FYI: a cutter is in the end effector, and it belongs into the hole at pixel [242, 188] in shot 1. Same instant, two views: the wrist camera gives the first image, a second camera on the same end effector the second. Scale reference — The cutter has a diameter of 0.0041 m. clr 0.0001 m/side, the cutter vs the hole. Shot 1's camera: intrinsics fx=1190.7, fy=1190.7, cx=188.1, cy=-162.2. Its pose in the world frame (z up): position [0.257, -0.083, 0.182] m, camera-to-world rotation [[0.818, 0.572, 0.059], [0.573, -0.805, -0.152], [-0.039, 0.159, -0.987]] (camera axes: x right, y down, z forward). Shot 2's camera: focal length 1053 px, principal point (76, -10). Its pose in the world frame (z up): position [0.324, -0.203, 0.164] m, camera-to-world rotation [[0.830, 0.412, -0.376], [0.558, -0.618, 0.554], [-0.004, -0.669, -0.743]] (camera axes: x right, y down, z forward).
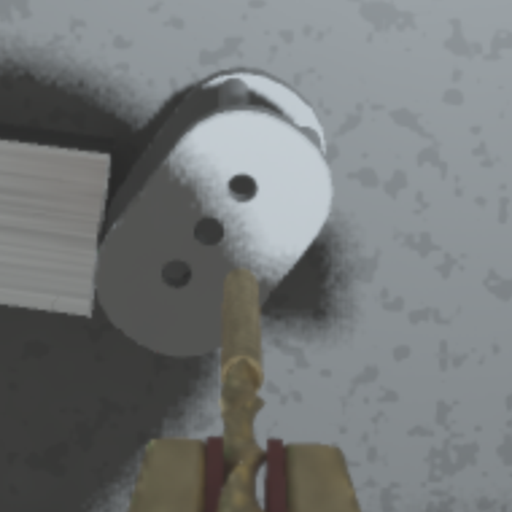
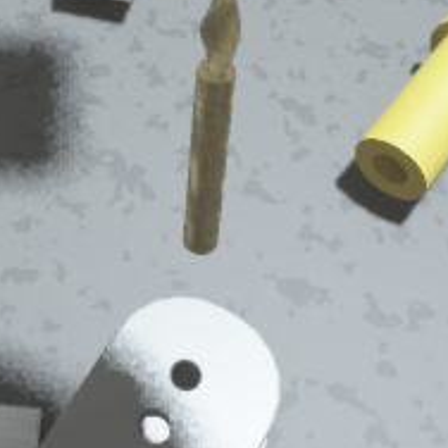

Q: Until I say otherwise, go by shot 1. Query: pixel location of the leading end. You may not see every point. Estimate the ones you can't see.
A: (240, 284)

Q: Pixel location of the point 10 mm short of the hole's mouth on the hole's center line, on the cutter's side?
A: (242, 221)

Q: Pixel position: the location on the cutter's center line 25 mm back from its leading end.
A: (242, 368)

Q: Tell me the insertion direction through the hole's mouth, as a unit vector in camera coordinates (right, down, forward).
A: [0.04, -0.16, 0.99]

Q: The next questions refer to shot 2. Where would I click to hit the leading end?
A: (200, 243)

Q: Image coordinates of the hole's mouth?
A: (185, 374)

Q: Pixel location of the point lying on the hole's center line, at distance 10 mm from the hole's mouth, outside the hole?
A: (191, 344)

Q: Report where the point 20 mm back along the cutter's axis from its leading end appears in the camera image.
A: (211, 121)

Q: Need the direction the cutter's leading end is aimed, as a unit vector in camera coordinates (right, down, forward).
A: [0.01, 0.81, 0.59]

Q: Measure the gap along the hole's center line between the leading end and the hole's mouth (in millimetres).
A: 32

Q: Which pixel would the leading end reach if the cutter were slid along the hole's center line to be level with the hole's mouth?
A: (181, 353)

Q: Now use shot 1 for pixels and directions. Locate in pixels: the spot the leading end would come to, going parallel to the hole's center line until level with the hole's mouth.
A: (239, 168)

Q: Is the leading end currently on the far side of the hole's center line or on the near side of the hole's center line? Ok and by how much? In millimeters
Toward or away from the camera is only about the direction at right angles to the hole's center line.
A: 3 mm to the near side

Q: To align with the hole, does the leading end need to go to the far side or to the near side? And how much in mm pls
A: 3 mm to the far side

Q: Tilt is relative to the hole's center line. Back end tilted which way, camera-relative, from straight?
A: Toward the camera.

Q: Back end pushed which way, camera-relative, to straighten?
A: Away from the camera.
